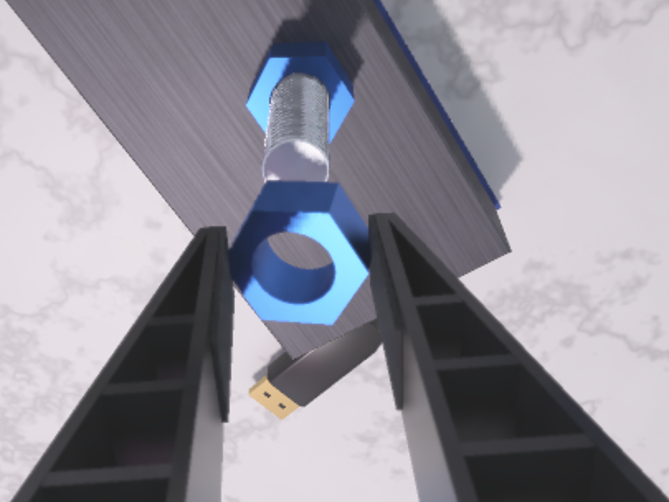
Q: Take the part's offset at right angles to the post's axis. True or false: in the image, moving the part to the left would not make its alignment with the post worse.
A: True

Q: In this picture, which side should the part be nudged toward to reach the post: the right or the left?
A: It should be nudged toward the left.

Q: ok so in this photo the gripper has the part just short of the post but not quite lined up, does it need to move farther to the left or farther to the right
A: farther to the left

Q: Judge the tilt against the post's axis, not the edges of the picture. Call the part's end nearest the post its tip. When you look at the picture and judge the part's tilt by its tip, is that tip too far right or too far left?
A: The tip is too far right.

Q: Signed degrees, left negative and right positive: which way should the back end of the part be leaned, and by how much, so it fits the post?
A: +9°

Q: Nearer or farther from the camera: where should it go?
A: nearer
